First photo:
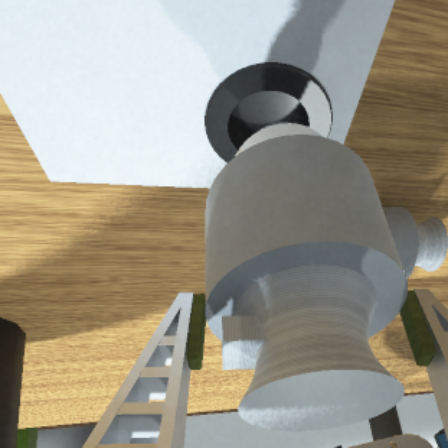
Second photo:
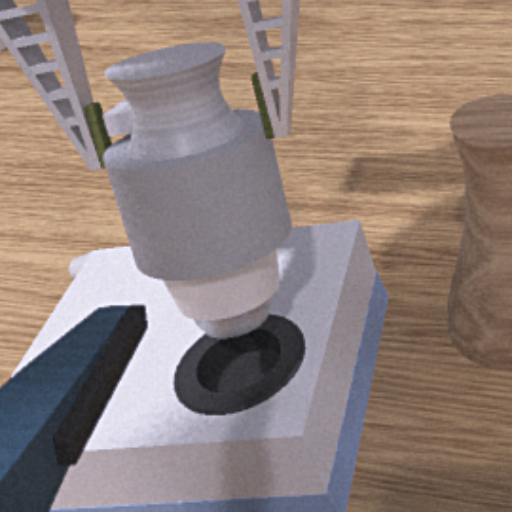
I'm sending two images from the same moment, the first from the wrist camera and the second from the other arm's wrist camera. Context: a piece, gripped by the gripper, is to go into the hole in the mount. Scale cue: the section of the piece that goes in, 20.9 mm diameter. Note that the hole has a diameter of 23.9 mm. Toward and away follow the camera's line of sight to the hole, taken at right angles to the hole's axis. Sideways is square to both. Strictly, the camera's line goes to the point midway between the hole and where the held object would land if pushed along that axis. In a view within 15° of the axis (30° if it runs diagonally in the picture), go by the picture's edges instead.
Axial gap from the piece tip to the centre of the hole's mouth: 12 mm
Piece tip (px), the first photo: (279, 153)
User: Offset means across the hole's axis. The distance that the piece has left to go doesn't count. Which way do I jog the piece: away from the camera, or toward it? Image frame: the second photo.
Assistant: toward
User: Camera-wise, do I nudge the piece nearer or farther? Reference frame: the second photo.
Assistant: nearer
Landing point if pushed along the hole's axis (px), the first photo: (278, 121)
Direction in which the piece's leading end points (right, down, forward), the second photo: [0.15, 0.92, 0.37]
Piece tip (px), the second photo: (236, 319)
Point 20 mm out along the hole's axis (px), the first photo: (270, 183)
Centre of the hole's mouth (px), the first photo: (268, 129)
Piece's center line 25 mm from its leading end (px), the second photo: (213, 237)
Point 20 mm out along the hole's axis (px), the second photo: (214, 304)
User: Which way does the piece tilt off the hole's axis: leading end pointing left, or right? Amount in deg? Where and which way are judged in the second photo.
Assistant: 7° left
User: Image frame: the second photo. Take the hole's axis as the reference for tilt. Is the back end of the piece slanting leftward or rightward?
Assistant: It slants rightward.
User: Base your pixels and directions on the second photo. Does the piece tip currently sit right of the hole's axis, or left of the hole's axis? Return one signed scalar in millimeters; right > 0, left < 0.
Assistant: 4
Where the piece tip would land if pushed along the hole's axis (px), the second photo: (249, 351)
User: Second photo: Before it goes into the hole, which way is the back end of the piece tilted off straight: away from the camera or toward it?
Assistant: The back end is tilted 8° away from the camera.
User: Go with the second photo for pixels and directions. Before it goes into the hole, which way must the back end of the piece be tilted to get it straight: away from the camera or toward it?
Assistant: The back end must be tilted 8° toward the camera.
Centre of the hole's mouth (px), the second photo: (238, 359)
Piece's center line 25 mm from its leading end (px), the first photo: (289, 216)
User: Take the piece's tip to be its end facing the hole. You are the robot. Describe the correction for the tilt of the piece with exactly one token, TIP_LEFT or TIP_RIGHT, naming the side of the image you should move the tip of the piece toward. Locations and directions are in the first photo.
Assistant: TIP_RIGHT
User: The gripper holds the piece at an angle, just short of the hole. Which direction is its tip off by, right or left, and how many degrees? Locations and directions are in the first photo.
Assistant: Left, 4 degrees
